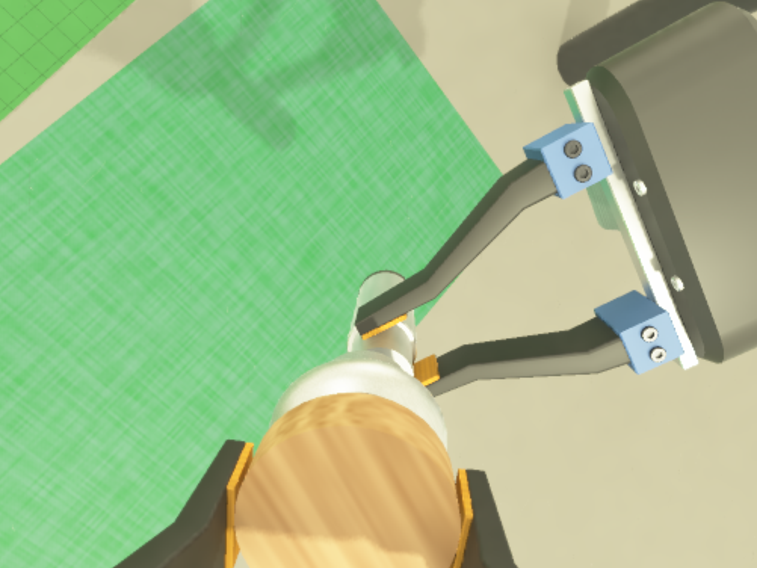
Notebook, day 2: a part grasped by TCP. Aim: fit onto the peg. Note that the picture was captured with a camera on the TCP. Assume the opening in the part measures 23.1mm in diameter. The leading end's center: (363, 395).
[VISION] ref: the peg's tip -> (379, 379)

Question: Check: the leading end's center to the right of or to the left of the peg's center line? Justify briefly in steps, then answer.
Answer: Leading end at (363, 395), peg at (379, 379)
Gap along the axis ≈ 13.8 mm
Pushed straight on, it lands at (365, 379)
Its miss has a component of 13.5 px to the left
Scale that way ≈ 3.01 px/mm
Offset = 13.5 / 3.01 = 4.5 mm
Answer: Left
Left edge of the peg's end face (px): (345, 376)
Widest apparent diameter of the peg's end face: 68 px
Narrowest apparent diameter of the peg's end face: 63 px
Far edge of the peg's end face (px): (376, 410)
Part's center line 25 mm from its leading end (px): (359, 433)
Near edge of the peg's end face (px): (382, 347)
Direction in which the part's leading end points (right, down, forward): [0.02, -0.33, 0.94]
